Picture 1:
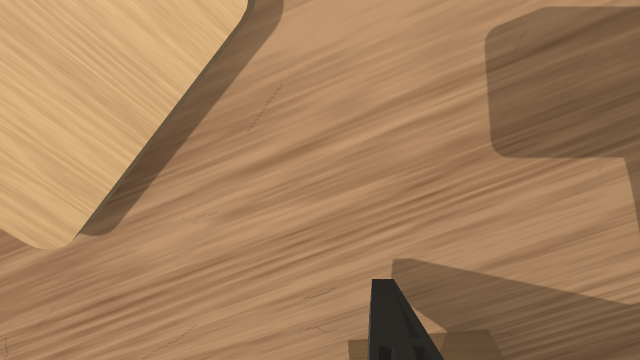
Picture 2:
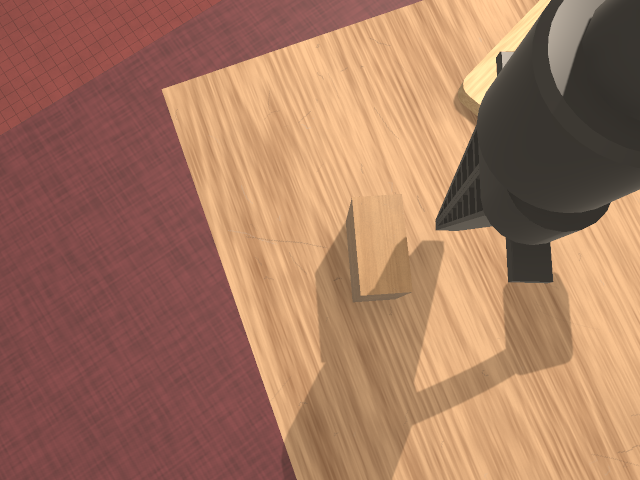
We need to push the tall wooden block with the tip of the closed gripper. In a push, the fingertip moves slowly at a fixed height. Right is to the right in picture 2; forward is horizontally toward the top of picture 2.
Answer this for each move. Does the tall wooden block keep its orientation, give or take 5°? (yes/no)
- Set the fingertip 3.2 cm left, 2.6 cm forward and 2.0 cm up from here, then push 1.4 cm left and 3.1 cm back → yes
